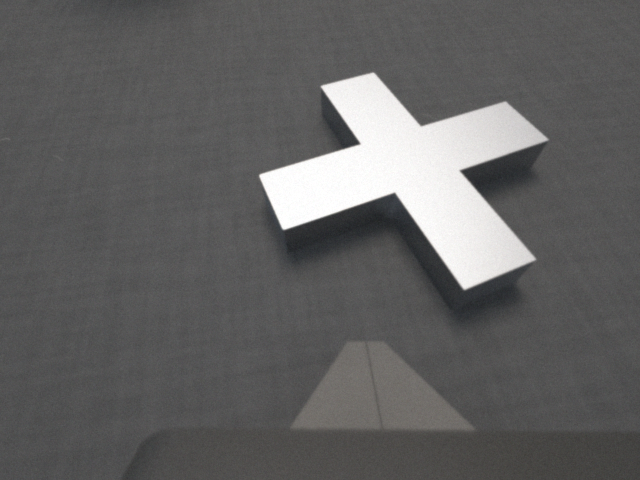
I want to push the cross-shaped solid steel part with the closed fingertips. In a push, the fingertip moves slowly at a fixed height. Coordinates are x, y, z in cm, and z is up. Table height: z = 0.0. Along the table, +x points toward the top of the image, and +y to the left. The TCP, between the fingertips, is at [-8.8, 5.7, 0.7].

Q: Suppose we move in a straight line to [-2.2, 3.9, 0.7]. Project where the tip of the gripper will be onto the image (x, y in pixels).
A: [403, 171]

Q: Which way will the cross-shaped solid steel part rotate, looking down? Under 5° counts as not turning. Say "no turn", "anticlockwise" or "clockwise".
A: no turn

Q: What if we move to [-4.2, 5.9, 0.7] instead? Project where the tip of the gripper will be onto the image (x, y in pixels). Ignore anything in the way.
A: [348, 217]

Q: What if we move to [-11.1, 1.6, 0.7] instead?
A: [559, 467]
